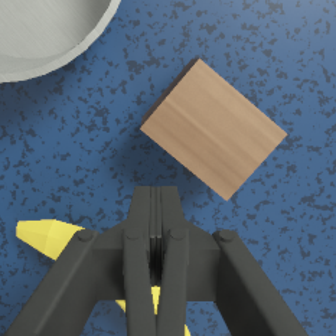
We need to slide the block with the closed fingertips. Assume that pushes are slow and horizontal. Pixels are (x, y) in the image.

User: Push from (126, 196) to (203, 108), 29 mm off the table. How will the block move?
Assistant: It slides, and turns clockwise by about 35° (seen from above).
